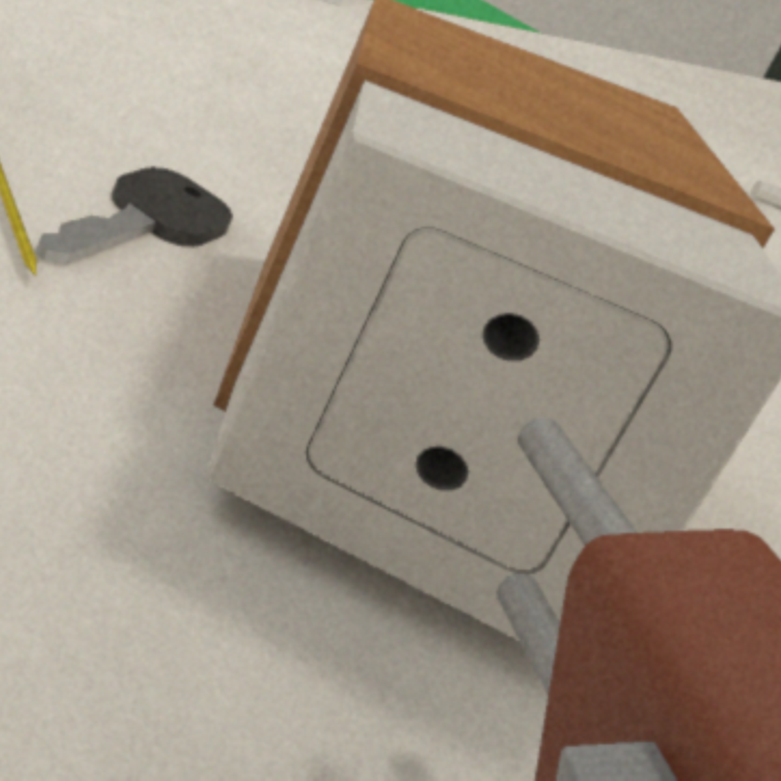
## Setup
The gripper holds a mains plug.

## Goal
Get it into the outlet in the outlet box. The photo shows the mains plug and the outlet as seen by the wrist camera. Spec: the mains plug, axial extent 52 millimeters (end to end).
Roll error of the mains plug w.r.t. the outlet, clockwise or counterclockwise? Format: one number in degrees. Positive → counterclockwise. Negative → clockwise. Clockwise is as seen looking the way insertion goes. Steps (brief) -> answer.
Across its leading end, its midline runs from (505, 512) to (546, 510)
Matched to the outlet, that would run from (507, 507) to (544, 516)
So it's rolled about 18° counterclockwise
Final answer: 18
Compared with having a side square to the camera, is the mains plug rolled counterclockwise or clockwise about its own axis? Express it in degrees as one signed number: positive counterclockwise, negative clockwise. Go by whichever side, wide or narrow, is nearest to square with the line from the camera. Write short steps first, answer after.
Across its leading end, its midline runs from (505, 512) to (546, 510)
Square to the camera, that would run from (507, 521) to (544, 502)
So it's rolled about 31° clockwise
Final answer: -31
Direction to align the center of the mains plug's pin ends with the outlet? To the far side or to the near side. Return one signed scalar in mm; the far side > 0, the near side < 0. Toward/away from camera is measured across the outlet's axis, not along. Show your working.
Leading end at (525, 511), outlet at (475, 404)
Gap along the axis ≈ 12.9 mm
Pushed straight in, it lands at (515, 433)
Its miss has a component of 27.6 px to the far side
Scale that way ≈ 8.05 px/mm
Offset = 27.6 / 8.05 = 3.4 mm
Final answer: -3.4
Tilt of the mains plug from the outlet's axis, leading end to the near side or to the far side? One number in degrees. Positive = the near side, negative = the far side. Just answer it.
8
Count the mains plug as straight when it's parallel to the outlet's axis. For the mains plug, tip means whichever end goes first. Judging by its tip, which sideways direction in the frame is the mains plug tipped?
Left
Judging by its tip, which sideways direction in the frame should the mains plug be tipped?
Right
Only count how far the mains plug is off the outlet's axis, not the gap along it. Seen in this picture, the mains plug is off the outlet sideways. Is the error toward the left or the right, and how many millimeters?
Toward the right, 3.9 mm
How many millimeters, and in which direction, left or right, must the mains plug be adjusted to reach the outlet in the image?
3.9 mm, left
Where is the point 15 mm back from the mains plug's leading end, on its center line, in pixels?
(608, 648)
